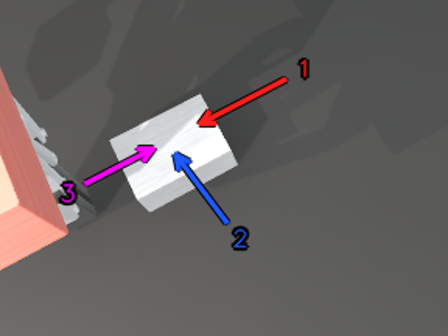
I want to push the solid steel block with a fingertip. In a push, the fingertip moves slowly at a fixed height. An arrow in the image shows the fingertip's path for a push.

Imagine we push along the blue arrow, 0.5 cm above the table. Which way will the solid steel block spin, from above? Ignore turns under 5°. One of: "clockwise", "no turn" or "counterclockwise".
no turn
